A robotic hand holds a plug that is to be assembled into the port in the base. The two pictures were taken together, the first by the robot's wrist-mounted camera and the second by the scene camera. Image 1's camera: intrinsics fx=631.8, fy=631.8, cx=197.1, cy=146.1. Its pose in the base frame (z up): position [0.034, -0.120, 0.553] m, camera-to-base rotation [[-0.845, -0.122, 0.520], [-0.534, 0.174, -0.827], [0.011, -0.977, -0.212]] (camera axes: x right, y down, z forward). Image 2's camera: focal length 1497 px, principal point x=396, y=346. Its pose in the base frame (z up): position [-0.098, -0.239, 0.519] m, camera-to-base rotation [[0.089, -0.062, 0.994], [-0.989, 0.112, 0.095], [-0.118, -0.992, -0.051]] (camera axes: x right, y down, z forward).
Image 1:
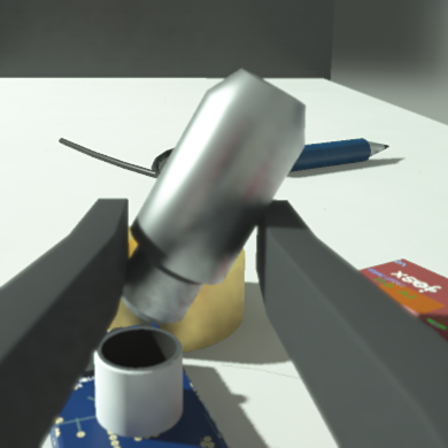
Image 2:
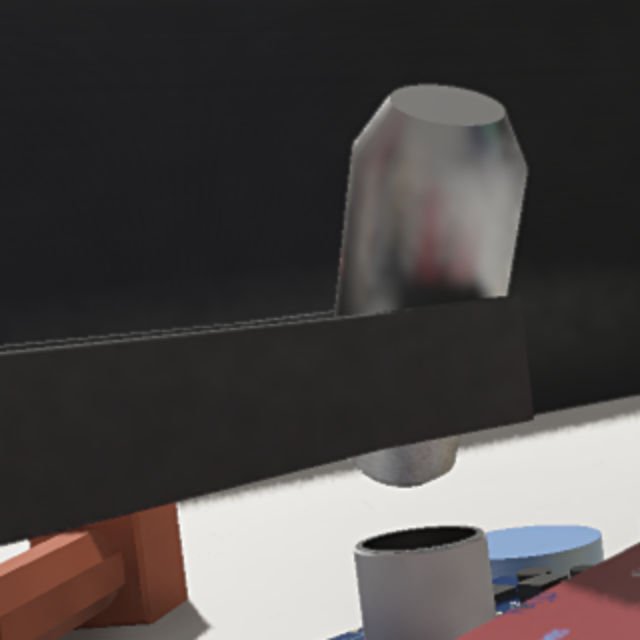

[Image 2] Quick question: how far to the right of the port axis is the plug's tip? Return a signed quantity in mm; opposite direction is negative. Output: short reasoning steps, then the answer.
Tip at x=397, y=465, port at x=419, y=538
Gap along the axis ≈ 11.0 mm
Pushed straight in, it lands at x=406, y=543
Its miss has a component of 13.0 px to the left
Scale that way ≈ 7.13 px/mm
Offset = 13.0 / 7.13 = 1.8 mm
=> -1.8
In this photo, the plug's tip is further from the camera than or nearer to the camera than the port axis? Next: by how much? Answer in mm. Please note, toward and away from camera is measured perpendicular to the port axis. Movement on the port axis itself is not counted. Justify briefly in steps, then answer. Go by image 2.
Image 2: tip at x=397, y=465, port at x=419, y=538
Image 1: tip at x=145, y=306, port at x=139, y=347
Let g be the gap along the axis, d the offset away from image 2's camera, and s the offset to the right in image 2
s ≈ -1.8 mm
In image 2 it looks 10.4 mm out along the axis: 0.98 g + 0.18 d = 10.4
In image 1 it looks 1.4 mm across the axis (right is positive): -0.85 d + 0.53 s = 1.4
Solving: g = 11.1 mm, d = -2.8 mm
=> 2.8 mm nearer
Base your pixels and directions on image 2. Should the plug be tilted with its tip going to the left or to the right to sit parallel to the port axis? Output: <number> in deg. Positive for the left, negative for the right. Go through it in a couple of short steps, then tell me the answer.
Tip at x=397, y=465
50 mm back along its center line: x=444, y=125
If it were straight, that would be at x=354, y=105
The difference has a component of 82.9 px to the right
At about 7.68 px/mm, that's 82.9 / 7.68 = 10.8 mm
Its top leans asin(10.8 / 50) = 12° that way, so its tip points to the left
=> -12
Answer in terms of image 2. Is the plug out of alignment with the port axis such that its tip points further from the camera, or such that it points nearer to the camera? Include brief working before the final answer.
If it were straight, the plug would be seen about 83° from end-on
It's seen about 58° from end-on
Its top leans 83 - 58 = 25° nearer to the camera, so its tip points further from the camera
=> Further
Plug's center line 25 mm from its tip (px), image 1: x=203, y=206
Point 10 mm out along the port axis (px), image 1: x=138, y=305
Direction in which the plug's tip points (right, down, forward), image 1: [-0.49, 0.85, 0.18]
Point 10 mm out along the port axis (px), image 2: x=411, y=468
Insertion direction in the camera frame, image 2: [0.12, 0.99, 0.05]
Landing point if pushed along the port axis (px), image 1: x=145, y=354
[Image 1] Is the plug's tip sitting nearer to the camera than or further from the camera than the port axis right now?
Nearer
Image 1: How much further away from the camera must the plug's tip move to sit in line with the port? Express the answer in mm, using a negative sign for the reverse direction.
+3.0
